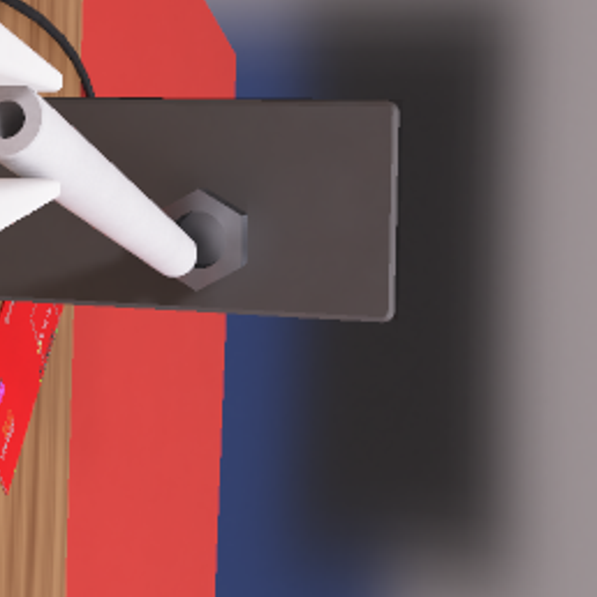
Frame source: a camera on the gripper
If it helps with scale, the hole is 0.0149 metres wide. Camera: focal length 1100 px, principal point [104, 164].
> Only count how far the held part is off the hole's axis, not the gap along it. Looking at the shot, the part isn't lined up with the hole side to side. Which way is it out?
Left
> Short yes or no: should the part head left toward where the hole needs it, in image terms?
No
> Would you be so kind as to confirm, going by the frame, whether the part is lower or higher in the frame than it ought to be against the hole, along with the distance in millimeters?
Lower, 3.5 mm
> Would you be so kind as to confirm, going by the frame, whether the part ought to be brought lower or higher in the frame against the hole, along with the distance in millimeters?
Higher, 3.5 mm
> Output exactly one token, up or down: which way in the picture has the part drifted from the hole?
down
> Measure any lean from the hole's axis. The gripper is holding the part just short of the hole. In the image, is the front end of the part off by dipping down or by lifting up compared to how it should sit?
down
